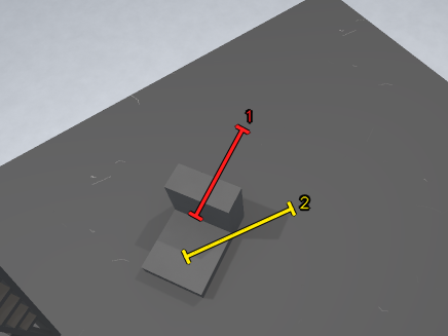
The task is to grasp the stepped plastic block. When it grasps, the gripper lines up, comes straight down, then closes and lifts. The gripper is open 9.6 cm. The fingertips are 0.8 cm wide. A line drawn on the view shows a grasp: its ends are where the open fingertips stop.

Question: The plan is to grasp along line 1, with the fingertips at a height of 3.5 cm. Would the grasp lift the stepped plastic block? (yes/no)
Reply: yes
